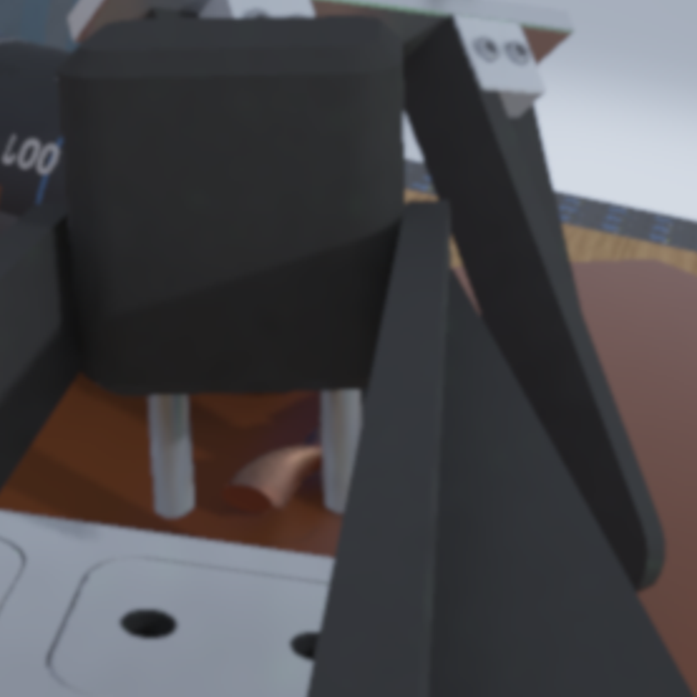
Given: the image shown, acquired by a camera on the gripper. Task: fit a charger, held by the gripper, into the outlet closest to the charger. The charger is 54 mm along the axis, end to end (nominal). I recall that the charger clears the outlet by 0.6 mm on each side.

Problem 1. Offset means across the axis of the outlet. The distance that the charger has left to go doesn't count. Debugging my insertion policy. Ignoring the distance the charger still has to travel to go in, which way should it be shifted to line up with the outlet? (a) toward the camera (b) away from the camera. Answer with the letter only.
a

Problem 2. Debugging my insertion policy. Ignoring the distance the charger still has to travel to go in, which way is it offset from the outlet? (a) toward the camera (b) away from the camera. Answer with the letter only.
b

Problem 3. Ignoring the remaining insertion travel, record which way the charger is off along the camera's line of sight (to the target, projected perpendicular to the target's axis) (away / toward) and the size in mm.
Away, 3 mm

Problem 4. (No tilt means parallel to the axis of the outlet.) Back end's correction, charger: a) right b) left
a

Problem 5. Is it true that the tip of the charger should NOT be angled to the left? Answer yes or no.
no

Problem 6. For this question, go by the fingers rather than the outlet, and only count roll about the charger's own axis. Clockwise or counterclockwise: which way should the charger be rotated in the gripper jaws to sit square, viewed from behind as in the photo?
Clockwise

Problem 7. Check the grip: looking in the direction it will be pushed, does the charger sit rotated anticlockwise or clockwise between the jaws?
It sits rotated anticlockwise between the jaws.

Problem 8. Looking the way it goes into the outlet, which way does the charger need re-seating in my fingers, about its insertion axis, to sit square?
Clockwise

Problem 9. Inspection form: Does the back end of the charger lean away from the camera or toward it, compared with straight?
The back end leans 5° toward the camera.

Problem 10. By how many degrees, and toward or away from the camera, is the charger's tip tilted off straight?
5 degrees, away from the camera.

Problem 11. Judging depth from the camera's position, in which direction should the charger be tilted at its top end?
Away from the camera's position
